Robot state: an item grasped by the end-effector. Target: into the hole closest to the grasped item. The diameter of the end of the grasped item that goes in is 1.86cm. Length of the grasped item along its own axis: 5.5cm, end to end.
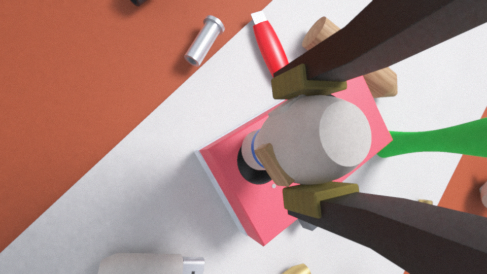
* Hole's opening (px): (259, 160)
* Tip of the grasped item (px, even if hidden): (259, 149)
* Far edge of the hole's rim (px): (279, 159)
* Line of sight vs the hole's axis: 25 degrees
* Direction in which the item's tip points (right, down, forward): [-0.37, 0.13, 0.92]
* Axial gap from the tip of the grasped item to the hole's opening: 1 mm
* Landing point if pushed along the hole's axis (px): (259, 149)

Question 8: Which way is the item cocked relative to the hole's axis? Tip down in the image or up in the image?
Down

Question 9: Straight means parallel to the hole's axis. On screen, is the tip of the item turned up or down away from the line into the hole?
down
